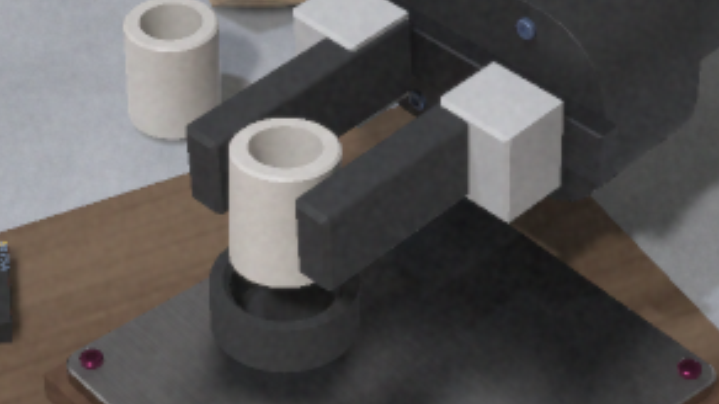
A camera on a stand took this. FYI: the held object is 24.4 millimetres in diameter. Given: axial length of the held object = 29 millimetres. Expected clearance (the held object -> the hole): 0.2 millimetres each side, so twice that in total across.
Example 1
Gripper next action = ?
Swing the held object's tail end 5 deg nearer to the camera, pivoting on its bottom. Then slide it straight in.
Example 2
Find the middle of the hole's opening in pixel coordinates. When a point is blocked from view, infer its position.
(284, 278)
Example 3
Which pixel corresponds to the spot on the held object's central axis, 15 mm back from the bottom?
(284, 198)
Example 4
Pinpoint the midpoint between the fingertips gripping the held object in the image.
(253, 209)
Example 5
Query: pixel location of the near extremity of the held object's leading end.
(284, 287)
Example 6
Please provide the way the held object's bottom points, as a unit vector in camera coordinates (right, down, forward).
[0.00, 0.83, 0.56]
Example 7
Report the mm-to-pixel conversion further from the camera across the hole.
3.0
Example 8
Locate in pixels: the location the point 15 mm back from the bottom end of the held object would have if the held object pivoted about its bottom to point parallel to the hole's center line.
(284, 202)
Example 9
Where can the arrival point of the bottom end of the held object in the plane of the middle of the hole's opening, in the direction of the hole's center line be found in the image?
(284, 279)
